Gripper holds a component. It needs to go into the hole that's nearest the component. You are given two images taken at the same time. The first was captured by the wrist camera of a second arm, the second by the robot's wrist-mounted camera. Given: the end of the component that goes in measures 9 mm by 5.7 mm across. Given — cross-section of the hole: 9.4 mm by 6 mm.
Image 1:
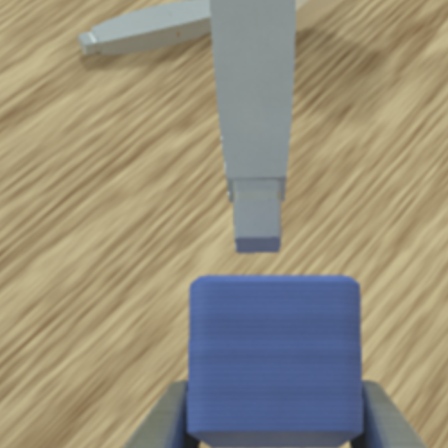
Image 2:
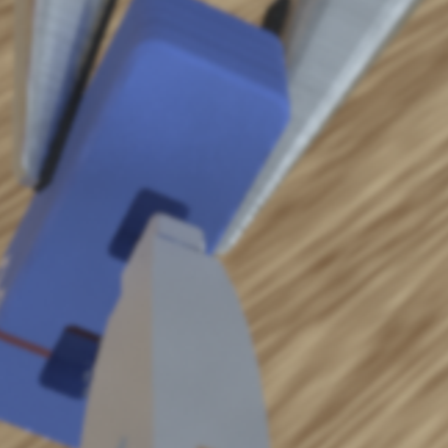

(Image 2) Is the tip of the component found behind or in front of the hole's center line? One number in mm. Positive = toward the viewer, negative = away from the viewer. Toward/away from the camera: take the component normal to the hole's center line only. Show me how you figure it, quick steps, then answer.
Image 2: tip at [162, 253], hole at [148, 230]
Image 1: tip at [257, 245], hole at [264, 306]
Let g be the gap along the axis, d the offset away from image 2's camera, and s the offset to the right in image 2
s ≈ 1.5 mm
In image 2 it looks 2.3 mm out along the axis: 0.5 g + 0.87 d - 0.01 s = 2.3
In image 1 it looks 7.3 mm out along the axis: 0.99 g - 0.15 d + 0.07 s = 7.3
Solving: g = 7.1 mm, d = -1.4 mm
Answer: 1.4
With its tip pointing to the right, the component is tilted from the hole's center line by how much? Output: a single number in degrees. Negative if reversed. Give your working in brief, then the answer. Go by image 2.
Tip at [162, 253]
30 mm back along its center line: [167, 432]
If it were straight, that would be at [159, 429]
The difference has a component of 7.8 px to the right
At about 11.42 px/mm, that's 7.8 / 11.42 = 0.7 mm
Its back end leans asin(0.7 / 30) = 1° that way, so its tip points to the left
Answer: -1
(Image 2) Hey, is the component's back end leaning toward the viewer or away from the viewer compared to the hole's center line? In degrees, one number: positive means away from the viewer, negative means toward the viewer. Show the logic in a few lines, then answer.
If it were straight, the component would be seen about 31° from end-on
It's seen about 32° from end-on
Its back end leans 32 - 31 = 1° away from the viewer, so its tip points toward the viewer
Answer: 1
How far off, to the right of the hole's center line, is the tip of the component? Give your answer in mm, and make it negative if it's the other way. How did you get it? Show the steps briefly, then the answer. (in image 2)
Tip at [162, 253], hole at [148, 230]
Gap along the axis ≈ 7.1 mm
Pushed straight in, it lands at [162, 219]
Its miss has a component of 14.4 px to the right
Scale that way ≈ 9.38 px/mm
Offset = 14.4 / 9.38 = 1.5 mm
Answer: 1.5
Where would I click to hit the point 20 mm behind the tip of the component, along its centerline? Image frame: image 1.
[254, 89]
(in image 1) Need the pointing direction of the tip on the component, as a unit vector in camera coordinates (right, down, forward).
[0.03, 0.98, -0.21]
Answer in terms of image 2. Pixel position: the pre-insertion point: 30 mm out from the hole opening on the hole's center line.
[143, 395]
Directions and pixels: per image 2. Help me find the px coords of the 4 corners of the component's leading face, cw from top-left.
[155, 211], [203, 230], [168, 294], [121, 276]
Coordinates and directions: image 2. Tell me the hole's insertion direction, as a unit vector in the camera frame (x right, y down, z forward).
[0.00, -0.55, 0.84]
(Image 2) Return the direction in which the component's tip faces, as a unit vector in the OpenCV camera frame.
[-0.02, -0.56, 0.83]
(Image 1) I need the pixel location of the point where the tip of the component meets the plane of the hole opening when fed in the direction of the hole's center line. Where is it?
[257, 303]
